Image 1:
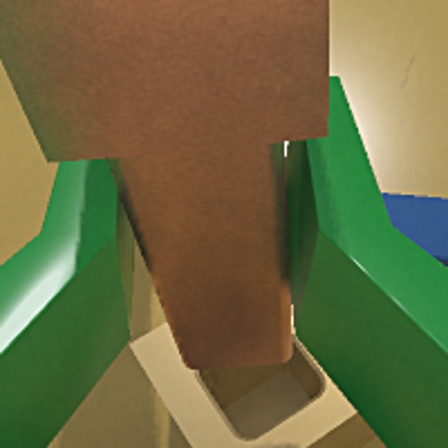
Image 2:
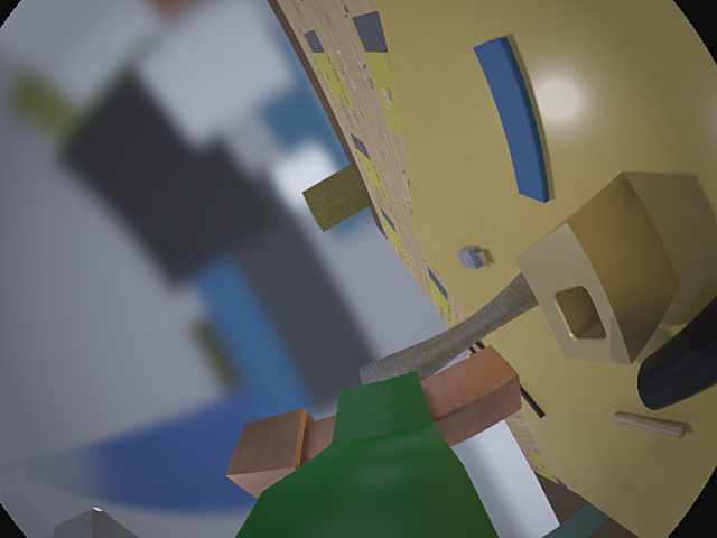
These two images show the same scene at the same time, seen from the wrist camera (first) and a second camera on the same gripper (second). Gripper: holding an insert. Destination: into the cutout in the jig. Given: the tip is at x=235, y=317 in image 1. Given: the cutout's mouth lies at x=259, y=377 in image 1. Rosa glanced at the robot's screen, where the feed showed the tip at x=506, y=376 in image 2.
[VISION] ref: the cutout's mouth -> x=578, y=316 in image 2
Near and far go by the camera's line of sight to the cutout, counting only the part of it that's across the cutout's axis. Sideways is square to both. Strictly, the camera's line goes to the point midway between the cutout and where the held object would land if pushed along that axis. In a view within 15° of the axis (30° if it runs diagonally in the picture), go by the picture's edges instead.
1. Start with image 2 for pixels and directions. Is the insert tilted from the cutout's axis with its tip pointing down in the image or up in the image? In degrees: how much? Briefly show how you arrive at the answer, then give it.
Tip at x=506, y=376
50 mm back along its center line: x=340, y=449
If it were straight, that would be at x=345, y=460
The difference has a component of 11.5 px up in the image
At about 3.29 px/mm, that's 11.5 / 3.29 = 3.5 mm
Its rear end leans asin(3.5 / 50) = 4° that way, so its tip points down in the image
Answer: 4° down

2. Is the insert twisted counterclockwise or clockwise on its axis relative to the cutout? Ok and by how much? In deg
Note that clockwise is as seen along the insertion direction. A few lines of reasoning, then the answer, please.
Across its tip, its midline runs from x=492, y=362 to x=520, y=393
Matched to the cutout, that would run from x=496, y=372 to x=517, y=382
So it's rolled about 29° clockwise
Answer: 29° clockwise
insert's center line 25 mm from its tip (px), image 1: x=219, y=234
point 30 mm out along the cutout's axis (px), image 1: x=237, y=319
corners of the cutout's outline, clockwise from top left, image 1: x=192, y=365, x=273, y=314, x=328, y=386, x=243, y=442
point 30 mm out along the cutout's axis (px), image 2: x=506, y=377
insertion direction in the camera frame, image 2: [0.87, -0.50, -0.05]
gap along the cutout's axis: 29.9 mm
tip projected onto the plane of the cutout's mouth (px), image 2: x=577, y=316
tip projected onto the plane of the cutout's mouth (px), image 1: x=257, y=375
